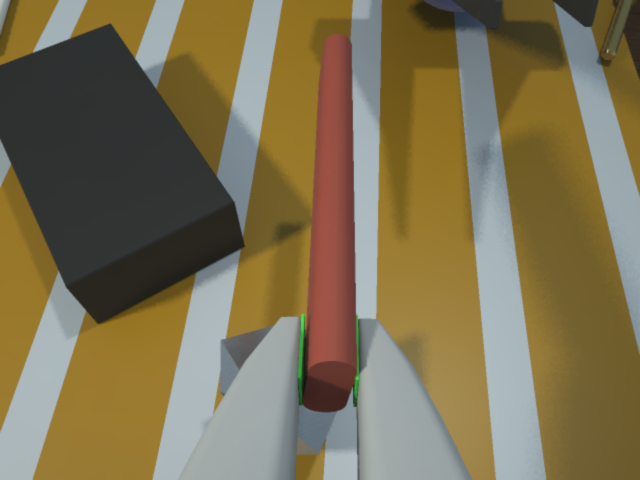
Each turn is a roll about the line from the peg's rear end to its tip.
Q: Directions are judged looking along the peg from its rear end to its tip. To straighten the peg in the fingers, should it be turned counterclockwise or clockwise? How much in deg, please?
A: counterclockwise, 6 degrees

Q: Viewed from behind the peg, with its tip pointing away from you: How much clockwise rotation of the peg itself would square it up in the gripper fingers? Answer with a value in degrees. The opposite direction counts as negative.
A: -6

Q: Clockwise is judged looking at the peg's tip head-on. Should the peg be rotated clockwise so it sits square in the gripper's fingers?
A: yes

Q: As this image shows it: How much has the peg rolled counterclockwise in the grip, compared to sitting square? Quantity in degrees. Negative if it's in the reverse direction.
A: -6
